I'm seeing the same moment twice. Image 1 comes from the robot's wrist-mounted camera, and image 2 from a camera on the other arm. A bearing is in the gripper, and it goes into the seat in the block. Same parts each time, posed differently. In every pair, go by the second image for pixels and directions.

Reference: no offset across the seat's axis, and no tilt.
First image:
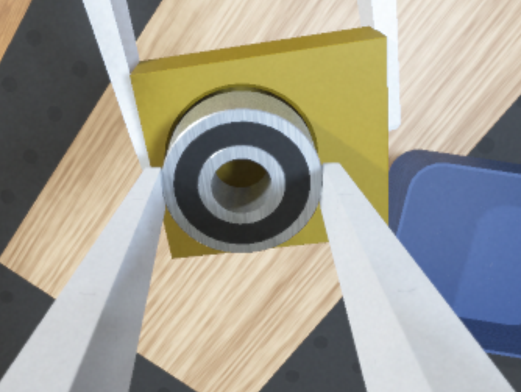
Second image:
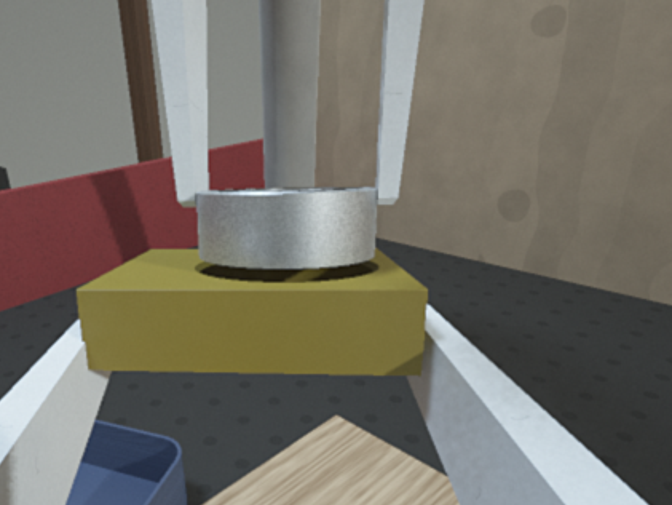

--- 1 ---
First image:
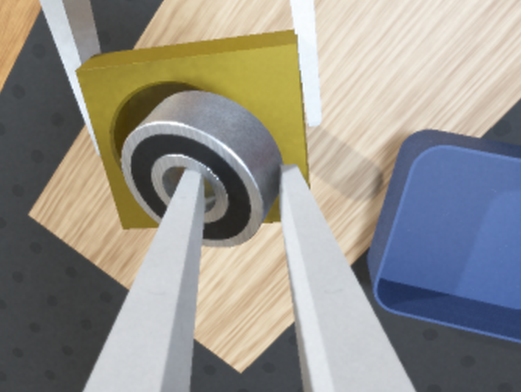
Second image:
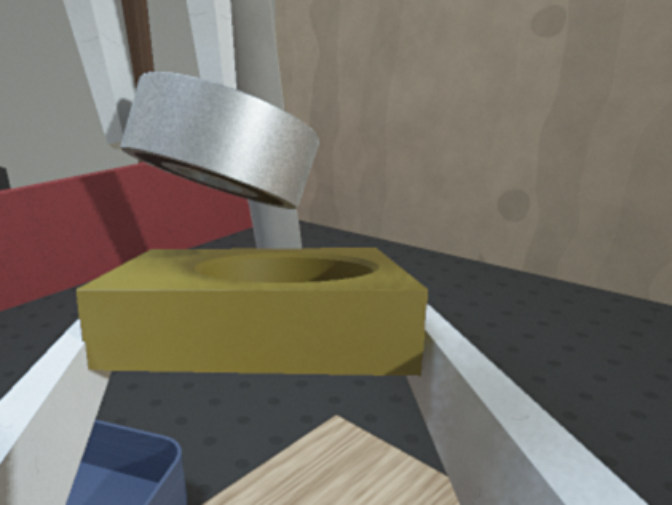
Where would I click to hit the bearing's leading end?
(209, 180)

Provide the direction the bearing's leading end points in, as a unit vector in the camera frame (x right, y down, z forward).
[-0.31, 0.94, 0.15]

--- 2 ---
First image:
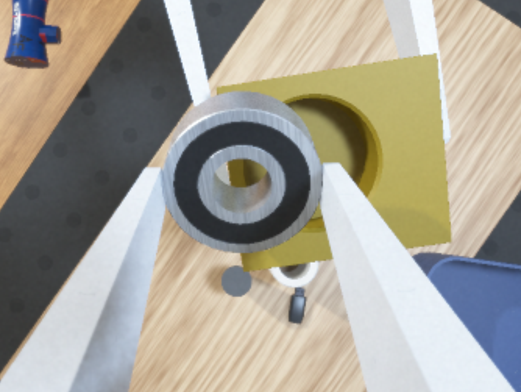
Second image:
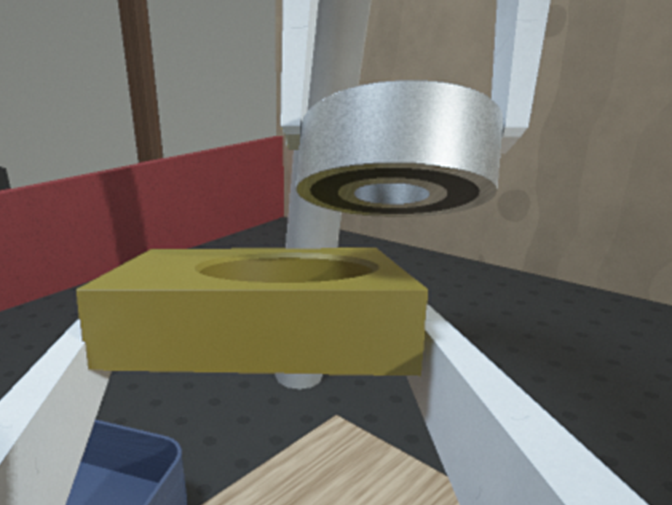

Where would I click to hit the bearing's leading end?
(391, 194)

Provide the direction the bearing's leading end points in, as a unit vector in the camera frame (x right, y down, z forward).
[-0.09, 1.00, -0.02]
